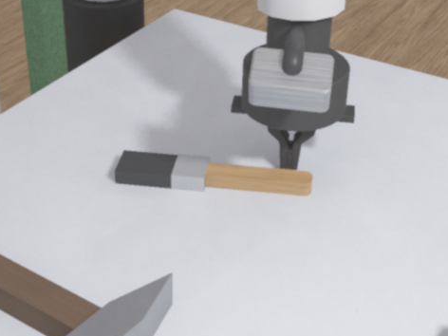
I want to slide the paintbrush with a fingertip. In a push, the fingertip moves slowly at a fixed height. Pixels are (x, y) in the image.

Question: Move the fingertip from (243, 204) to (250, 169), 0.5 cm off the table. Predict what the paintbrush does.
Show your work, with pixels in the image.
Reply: In the image, it goes mostly up.
The center of mass is at (204, 174).
The push's line passes right of the center of mass.
Pushing up, right of the center of mass, turns it counterclockwise.
Answer: It slides, and turns counterclockwise by about 25° (seen from above).
